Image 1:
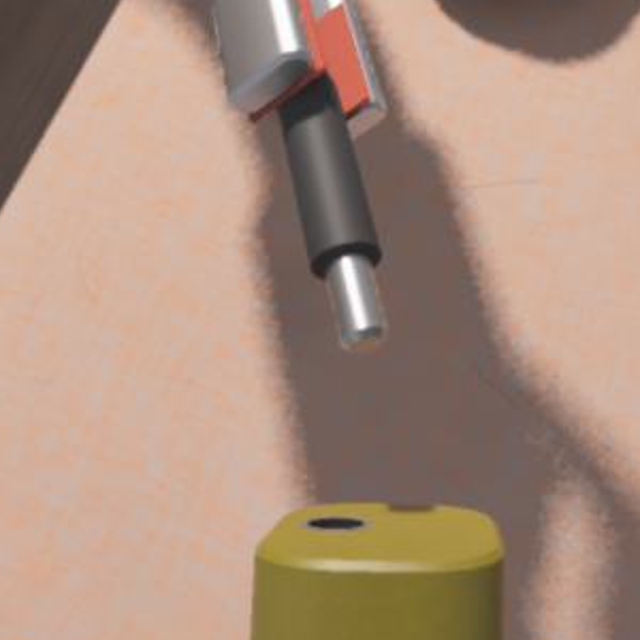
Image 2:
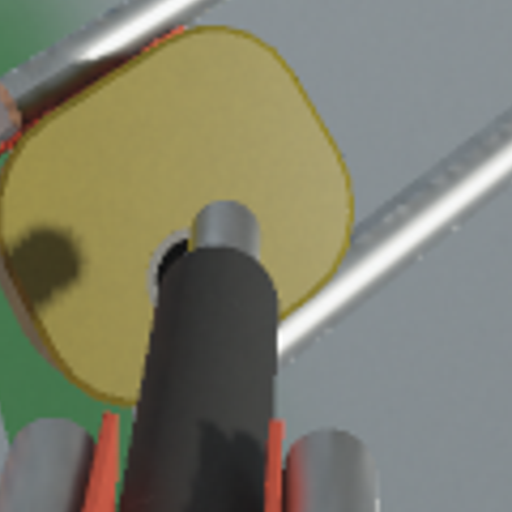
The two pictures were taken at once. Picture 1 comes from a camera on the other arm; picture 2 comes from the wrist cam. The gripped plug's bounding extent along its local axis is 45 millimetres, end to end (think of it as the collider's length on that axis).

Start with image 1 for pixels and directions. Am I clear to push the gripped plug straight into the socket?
No. Swing the gripped plug's tail end 14 degrees right and 26 degrees to the near side, pivoting on its tip. Move the gripped plug 2.7 mm left and 2.1 mm to the far side. Then push it straight in.
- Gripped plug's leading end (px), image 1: (366, 345)
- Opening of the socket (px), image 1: (336, 523)
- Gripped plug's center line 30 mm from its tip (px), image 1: (317, 140)
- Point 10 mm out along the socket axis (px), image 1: (339, 428)
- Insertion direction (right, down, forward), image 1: [-0.02, 0.98, -0.20]
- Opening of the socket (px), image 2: (192, 278)
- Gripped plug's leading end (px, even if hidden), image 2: (226, 230)
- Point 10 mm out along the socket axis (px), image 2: (209, 279)
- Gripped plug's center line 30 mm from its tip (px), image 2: (197, 477)
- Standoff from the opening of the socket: 19.1 mm
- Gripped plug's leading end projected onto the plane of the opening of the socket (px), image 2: (193, 234)
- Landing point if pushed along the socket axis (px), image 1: (360, 527)
